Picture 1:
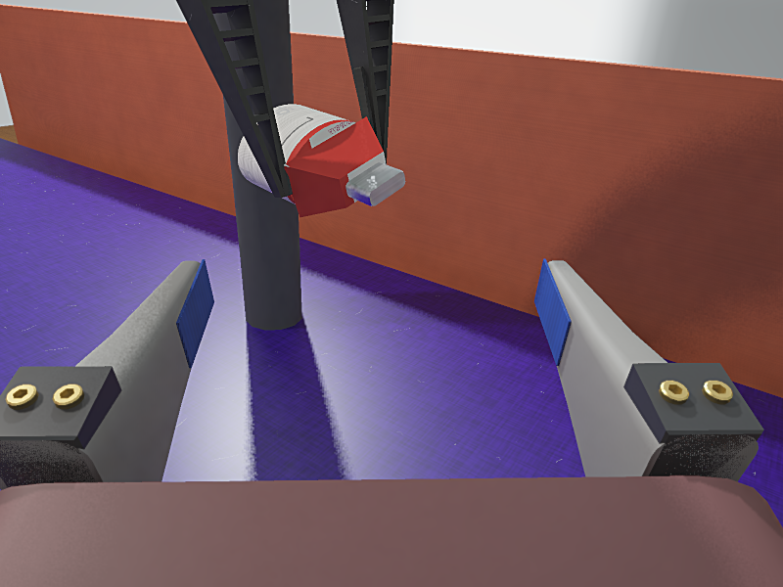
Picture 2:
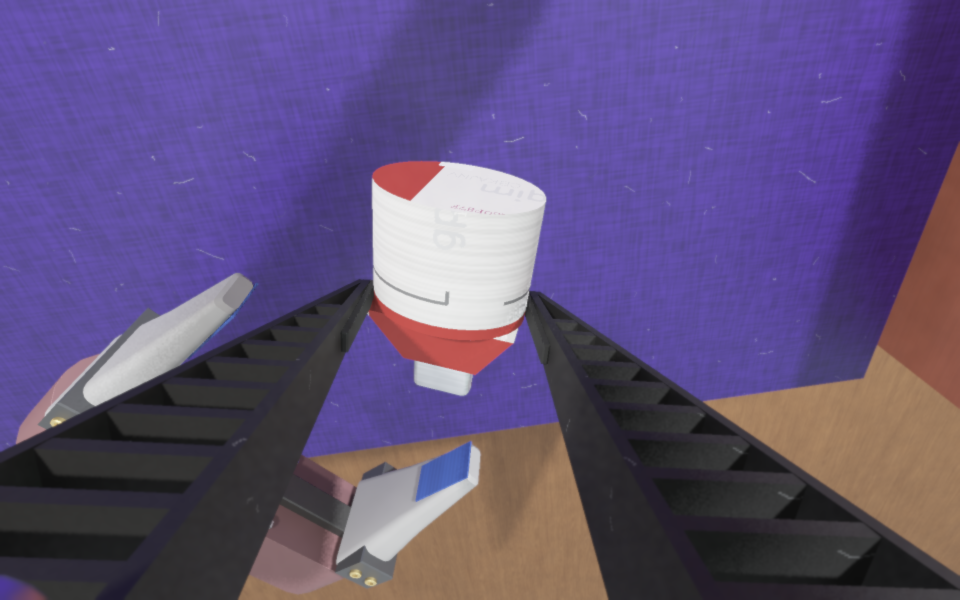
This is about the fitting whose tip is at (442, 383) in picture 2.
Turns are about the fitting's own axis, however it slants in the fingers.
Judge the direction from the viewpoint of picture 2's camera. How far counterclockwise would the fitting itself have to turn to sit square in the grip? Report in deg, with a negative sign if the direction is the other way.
14

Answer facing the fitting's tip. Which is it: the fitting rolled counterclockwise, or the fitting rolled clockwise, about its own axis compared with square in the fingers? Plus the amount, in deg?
14 degrees counterclockwise

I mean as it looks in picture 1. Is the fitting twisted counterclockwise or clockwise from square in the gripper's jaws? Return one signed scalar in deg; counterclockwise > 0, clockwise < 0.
14

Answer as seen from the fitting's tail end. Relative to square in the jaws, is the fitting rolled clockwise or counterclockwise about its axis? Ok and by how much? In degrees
14 degrees clockwise

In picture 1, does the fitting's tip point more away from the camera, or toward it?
Toward
